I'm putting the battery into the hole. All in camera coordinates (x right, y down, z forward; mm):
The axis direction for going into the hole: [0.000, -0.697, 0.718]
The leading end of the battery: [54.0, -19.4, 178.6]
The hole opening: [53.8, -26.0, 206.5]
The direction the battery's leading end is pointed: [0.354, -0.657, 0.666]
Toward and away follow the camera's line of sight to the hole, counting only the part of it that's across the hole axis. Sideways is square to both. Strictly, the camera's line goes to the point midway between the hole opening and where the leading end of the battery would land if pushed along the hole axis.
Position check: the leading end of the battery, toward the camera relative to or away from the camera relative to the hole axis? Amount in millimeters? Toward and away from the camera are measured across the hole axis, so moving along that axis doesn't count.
Toward, 13.3 mm
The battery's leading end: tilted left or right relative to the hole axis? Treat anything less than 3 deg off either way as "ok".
Right
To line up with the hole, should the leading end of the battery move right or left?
Left
